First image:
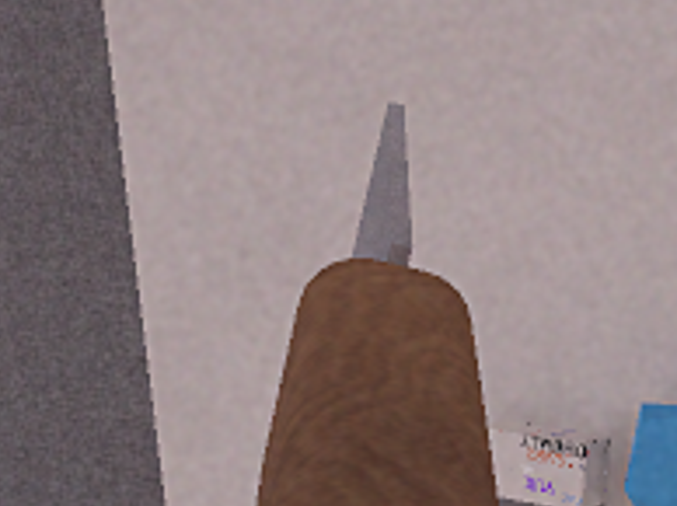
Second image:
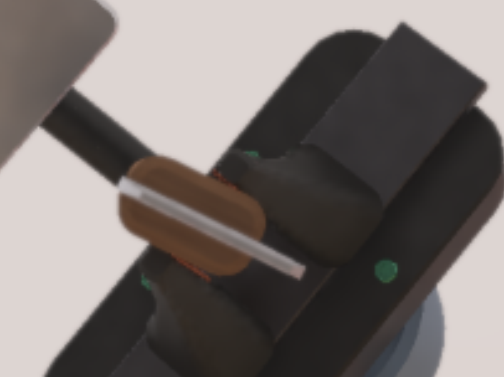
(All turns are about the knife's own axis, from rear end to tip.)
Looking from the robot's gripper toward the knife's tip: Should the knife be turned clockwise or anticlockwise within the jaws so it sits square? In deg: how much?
anticlockwise, 13°
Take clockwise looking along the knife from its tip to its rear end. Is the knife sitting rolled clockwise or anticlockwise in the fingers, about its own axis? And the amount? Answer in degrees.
anticlockwise, 13°
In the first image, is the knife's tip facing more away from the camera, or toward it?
away
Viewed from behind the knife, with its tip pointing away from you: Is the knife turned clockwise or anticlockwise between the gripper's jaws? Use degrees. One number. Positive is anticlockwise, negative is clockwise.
-13
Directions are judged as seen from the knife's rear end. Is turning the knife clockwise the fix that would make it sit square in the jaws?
no
